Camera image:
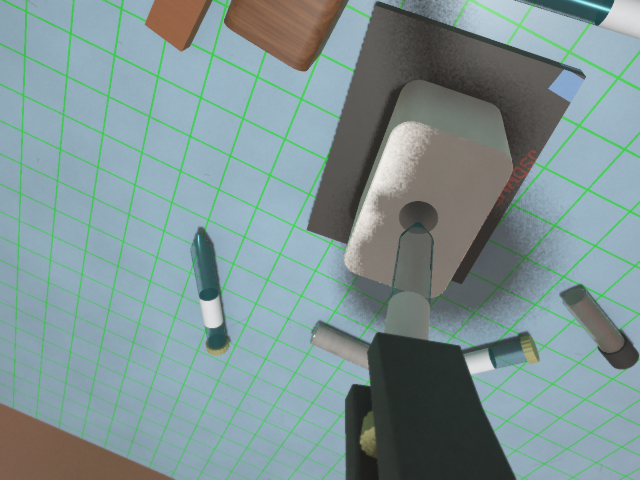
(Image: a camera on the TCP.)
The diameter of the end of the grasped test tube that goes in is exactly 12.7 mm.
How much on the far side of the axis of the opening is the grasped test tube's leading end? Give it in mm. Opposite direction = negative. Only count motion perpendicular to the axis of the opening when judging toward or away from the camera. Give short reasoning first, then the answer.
Leading end at x=418, y=225, opening at x=418, y=217
Gap along the axis ≈ 4.7 mm
Pushed straight in, it lands at x=418, y=219
Its miss has a component of 1.1 px farther from the camera
Scale that way ≈ 2.16 px/mm
Offset = 1.1 / 2.16 = 0.5 mm
Answer: 0.5
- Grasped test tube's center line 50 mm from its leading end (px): x=408, y=312
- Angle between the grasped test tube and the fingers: 13 degrees
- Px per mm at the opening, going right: 2.6
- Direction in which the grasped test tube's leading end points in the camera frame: [0.22, -0.56, 0.80]
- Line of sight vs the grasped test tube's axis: 32 degrees
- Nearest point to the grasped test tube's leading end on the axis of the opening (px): x=417, y=224
